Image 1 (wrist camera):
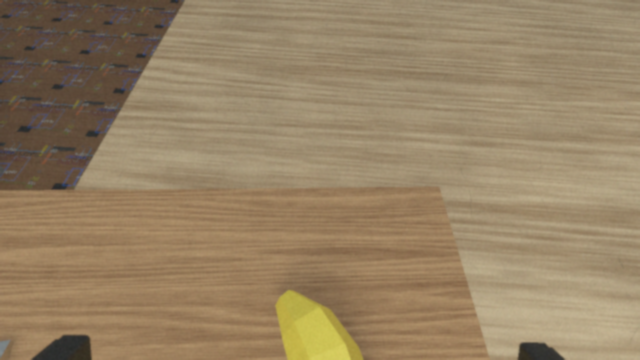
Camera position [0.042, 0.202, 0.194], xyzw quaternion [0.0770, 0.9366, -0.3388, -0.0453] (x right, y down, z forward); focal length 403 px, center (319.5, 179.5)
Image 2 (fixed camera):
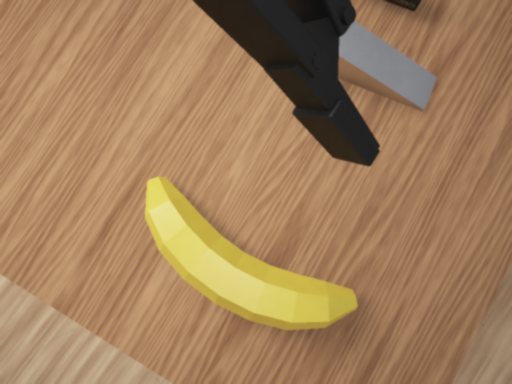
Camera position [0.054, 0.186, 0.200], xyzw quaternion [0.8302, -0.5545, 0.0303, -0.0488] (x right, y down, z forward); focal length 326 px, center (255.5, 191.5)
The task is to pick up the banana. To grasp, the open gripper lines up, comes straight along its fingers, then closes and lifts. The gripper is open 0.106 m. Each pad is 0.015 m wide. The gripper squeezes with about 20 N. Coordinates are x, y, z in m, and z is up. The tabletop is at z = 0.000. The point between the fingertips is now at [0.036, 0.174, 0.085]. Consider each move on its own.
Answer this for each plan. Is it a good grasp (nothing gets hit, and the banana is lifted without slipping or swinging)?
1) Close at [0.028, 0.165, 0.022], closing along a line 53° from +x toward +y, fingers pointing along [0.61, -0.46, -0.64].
No.
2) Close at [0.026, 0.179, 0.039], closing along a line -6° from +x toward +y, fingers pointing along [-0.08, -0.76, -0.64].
No.
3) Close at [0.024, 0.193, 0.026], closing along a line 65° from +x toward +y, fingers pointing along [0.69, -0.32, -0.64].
No.
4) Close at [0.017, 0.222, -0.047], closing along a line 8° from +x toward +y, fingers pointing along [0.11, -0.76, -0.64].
No.
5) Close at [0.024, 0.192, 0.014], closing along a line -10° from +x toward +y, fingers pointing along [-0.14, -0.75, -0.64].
Yes.
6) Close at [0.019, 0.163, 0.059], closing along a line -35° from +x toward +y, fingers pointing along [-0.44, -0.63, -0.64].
No.
